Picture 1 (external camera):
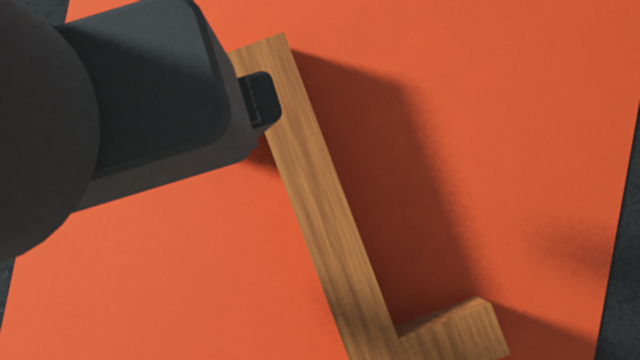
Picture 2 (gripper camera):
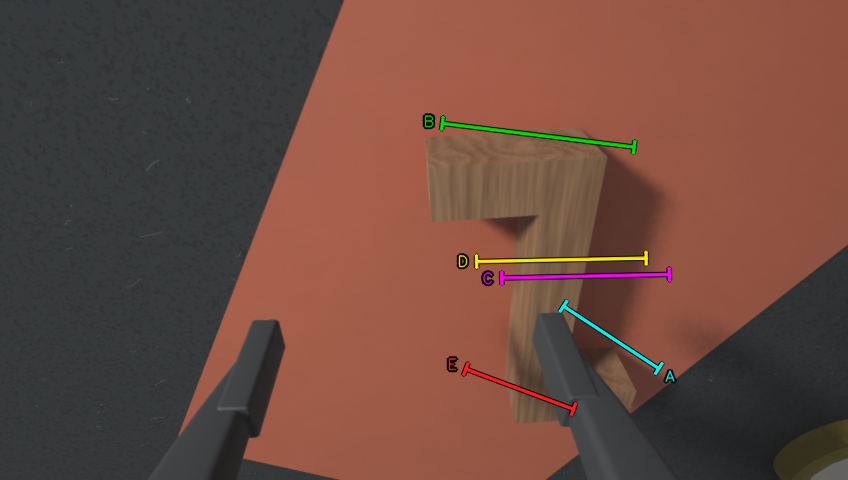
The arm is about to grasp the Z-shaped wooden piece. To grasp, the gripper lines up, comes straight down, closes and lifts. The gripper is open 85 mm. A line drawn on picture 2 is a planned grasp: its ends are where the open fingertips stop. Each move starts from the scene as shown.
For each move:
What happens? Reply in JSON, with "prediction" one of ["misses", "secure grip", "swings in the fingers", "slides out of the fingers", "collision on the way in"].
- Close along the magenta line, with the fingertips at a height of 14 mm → {"prediction": "secure grip"}
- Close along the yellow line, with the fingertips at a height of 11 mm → {"prediction": "secure grip"}
